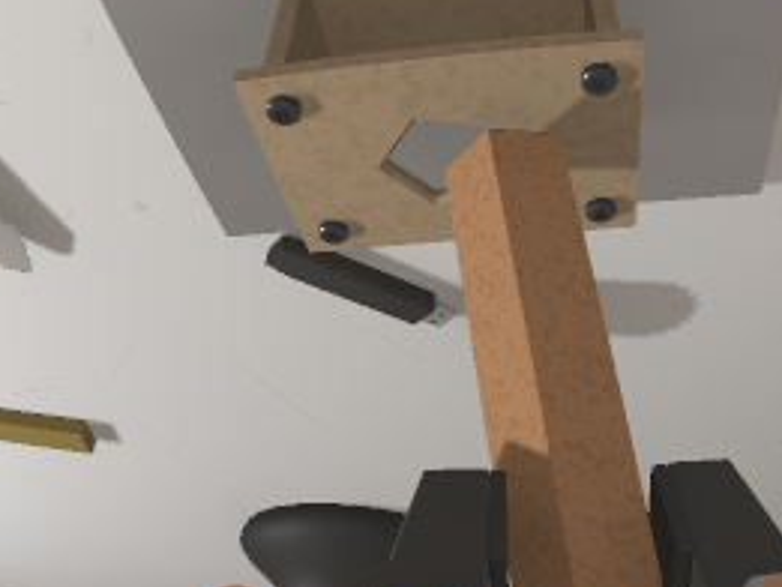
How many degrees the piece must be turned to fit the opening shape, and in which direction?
5° counterclockwise

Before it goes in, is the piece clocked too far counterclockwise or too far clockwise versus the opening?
clockwise

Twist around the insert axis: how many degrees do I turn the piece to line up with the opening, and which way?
5°, counterclockwise

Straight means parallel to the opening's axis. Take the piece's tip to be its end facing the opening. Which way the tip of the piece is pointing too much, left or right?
It points too much to the left.

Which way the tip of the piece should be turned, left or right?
It should be turned to the right.

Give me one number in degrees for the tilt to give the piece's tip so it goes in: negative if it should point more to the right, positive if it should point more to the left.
-8°

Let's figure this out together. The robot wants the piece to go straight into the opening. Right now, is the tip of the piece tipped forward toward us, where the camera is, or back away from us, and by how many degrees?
Forward toward us, 7 degrees.

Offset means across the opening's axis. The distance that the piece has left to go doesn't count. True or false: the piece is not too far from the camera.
True

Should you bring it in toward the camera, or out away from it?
Out away from it

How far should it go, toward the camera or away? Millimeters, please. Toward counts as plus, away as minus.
-6 mm

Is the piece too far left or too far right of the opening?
right

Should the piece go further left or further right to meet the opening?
left

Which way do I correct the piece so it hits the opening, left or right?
left
